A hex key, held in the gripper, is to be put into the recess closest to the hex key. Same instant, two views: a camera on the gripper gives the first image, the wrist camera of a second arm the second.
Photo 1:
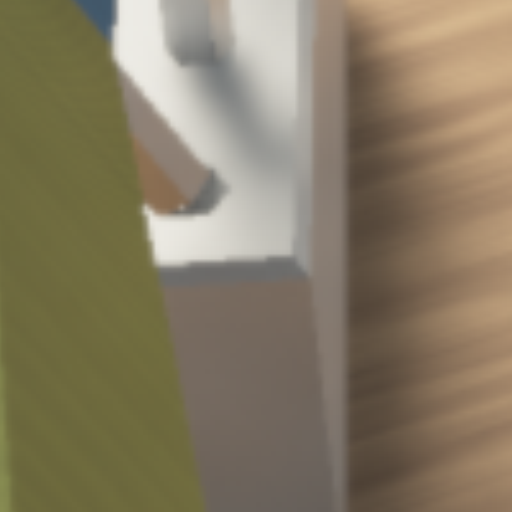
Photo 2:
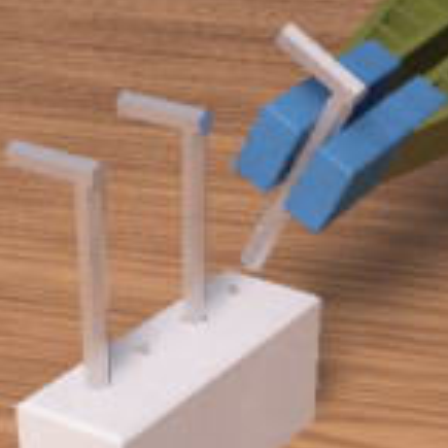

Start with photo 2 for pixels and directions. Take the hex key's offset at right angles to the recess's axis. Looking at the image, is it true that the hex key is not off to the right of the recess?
No

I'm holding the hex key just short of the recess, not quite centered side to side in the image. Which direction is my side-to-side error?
Rightward.

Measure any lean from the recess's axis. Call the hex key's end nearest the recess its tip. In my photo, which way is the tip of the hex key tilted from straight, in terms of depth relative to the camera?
Away from the camera

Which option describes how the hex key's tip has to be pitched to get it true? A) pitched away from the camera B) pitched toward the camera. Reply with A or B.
B

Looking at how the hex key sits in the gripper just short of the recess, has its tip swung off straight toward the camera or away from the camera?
Its tip has swung 17° away from the camera.

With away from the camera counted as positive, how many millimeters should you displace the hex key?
-3.5 mm

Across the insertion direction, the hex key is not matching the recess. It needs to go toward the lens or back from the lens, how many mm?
Toward the lens, 3.5 mm.

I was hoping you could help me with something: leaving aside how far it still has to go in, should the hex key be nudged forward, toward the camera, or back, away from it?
forward

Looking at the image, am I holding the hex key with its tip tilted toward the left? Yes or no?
Yes
